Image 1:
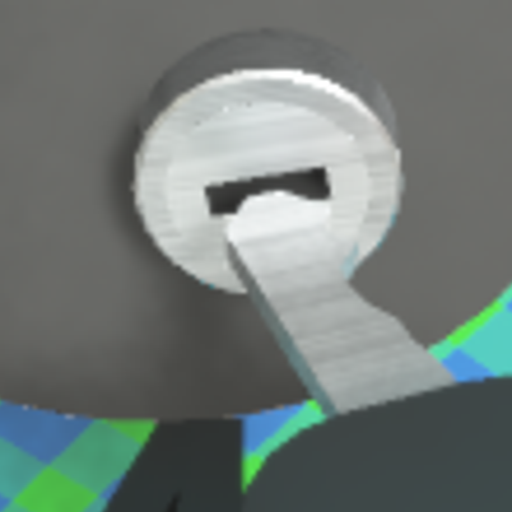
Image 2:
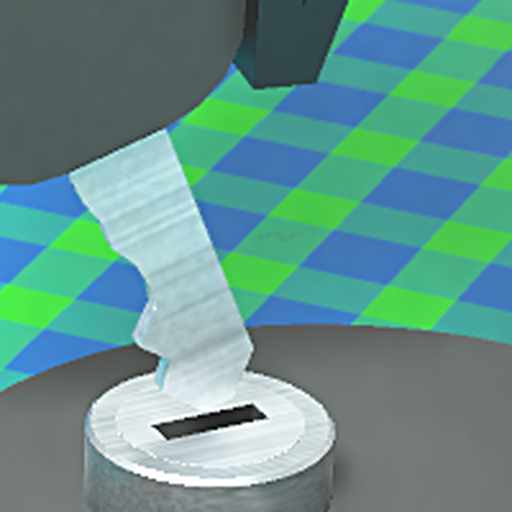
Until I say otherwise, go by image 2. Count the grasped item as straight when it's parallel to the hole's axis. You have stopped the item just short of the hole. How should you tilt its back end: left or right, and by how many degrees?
Right, 21°
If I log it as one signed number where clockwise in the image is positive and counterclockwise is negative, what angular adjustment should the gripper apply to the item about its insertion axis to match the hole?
-11°
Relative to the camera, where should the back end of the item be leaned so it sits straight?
Away from the camera
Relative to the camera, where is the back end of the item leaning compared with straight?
Toward the camera
